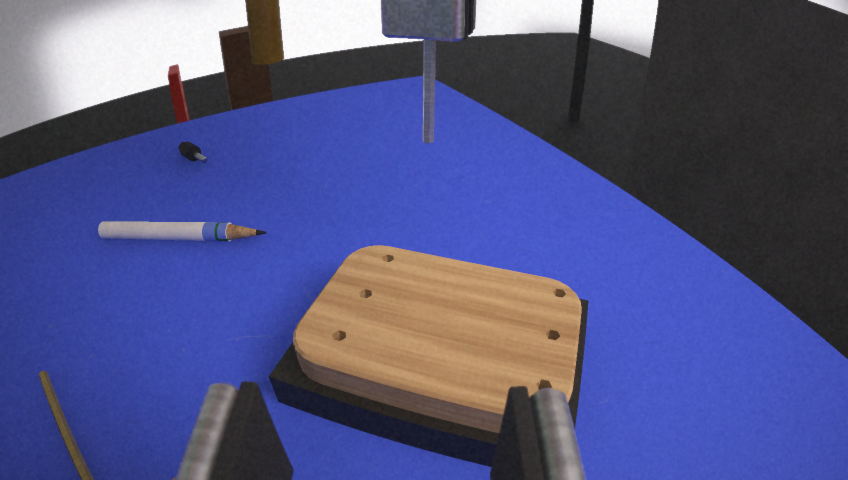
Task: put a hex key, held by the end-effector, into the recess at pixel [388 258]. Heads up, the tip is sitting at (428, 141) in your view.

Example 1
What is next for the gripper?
Move the hex key 14.2 mm left and 8.0 mm closer to the camera. Then push it straight in.
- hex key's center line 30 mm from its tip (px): (429, 48)
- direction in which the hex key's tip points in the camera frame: [-0.01, 0.82, 0.57]
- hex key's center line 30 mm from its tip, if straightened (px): (428, 49)
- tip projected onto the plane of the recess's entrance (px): (427, 243)
